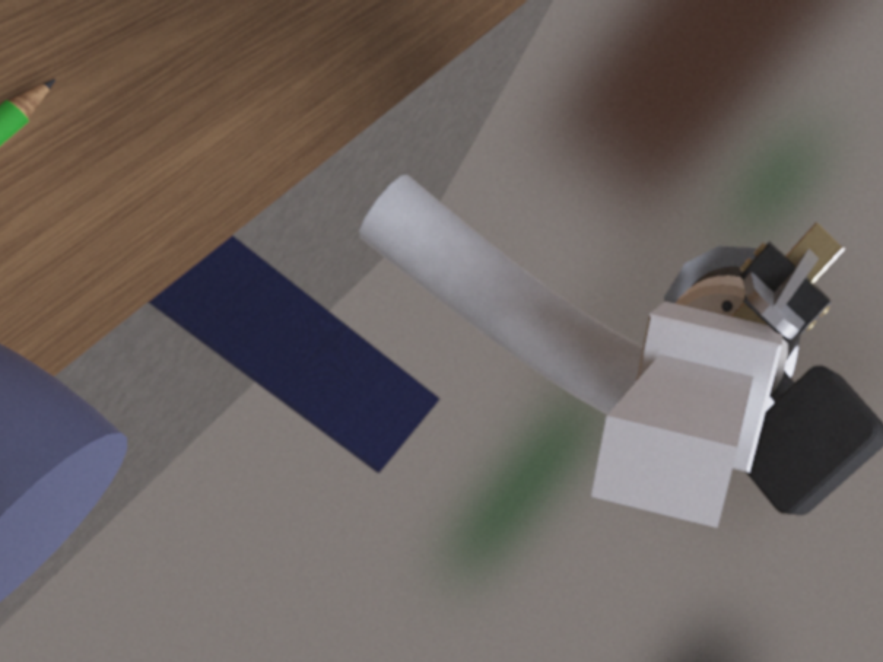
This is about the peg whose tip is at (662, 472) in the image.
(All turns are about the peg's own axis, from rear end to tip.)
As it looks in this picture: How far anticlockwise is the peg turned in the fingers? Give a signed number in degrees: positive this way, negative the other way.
30
